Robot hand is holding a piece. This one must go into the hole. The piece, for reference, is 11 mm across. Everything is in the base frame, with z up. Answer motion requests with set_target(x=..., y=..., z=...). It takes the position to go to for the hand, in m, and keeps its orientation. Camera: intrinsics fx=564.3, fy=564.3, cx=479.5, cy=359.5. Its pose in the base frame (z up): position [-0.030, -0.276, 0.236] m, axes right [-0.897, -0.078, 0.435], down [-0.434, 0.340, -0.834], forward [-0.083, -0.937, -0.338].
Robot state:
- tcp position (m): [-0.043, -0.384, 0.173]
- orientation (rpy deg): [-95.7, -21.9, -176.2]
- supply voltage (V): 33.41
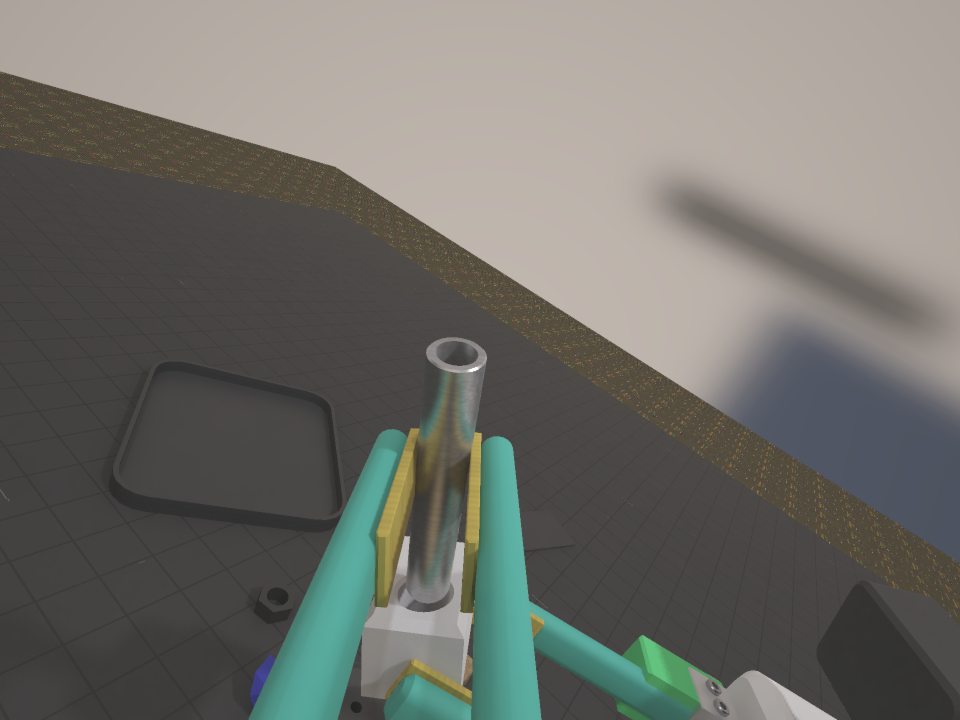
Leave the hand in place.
set_target(x=-0.043, y=-0.384, z=0.173)

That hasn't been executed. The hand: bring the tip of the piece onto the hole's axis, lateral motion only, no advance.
set_target(x=-0.042, y=-0.387, z=0.172)
